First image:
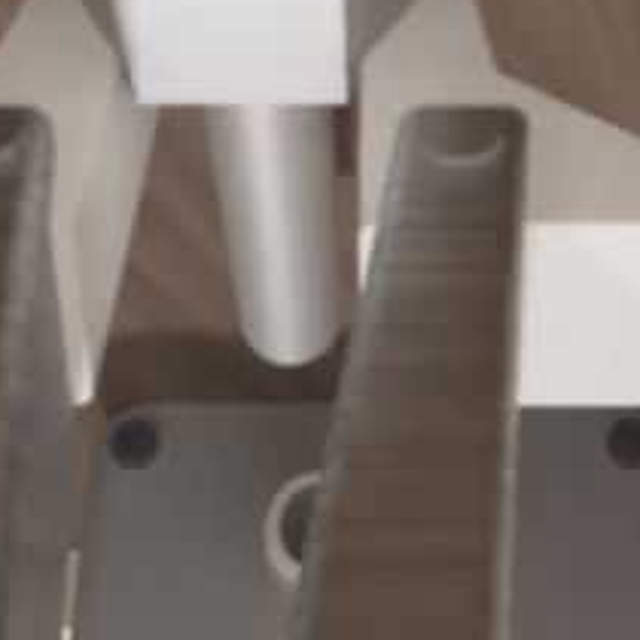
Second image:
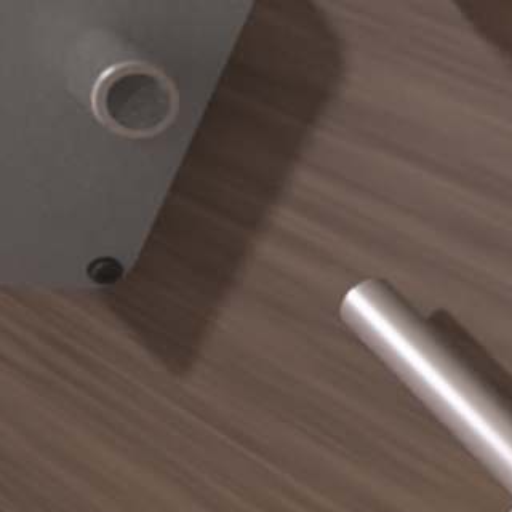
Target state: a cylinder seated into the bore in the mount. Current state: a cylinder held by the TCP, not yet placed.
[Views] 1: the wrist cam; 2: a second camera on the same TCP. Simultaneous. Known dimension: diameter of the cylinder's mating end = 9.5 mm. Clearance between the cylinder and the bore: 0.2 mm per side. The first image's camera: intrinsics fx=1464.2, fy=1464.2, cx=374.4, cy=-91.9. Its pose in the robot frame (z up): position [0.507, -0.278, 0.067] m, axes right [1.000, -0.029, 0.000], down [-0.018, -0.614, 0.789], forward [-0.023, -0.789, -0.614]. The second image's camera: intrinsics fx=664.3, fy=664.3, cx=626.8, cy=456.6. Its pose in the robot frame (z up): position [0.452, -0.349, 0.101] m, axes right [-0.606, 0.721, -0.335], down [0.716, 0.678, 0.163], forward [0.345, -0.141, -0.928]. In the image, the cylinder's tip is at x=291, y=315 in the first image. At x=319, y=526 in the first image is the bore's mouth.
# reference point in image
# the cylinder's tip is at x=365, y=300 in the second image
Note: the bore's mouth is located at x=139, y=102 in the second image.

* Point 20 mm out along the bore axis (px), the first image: x=312, y=474
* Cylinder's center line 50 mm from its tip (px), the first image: x=257, y=18
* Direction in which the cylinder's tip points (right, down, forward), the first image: [0.00, 0.62, 0.78]
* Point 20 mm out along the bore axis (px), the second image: x=216, y=181
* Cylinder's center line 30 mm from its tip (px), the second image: x=493, y=430
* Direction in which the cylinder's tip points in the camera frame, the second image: [-0.71, -0.70, 0.12]
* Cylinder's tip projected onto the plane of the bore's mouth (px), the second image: x=175, y=108
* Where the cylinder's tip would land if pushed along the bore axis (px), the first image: x=312, y=476

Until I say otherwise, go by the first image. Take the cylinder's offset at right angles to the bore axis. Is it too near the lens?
No

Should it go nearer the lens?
Yes

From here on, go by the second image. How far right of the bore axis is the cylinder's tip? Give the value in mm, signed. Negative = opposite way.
+4
